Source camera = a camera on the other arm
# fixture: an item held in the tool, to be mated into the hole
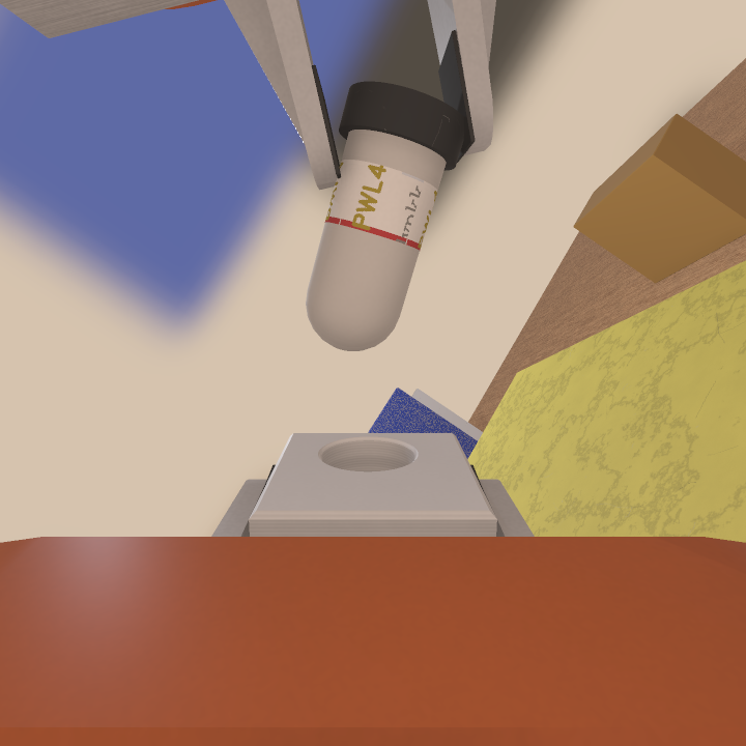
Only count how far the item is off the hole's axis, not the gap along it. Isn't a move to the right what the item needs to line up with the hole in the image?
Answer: Yes
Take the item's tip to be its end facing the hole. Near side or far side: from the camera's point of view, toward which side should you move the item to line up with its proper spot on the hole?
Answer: Far side
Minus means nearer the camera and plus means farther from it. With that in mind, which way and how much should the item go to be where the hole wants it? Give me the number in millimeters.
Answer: +2 mm
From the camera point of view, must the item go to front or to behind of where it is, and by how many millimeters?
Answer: To behind, 2 mm
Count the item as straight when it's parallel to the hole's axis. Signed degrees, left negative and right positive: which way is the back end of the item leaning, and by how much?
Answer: +16°
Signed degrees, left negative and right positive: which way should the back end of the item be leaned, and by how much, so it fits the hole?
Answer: -16°
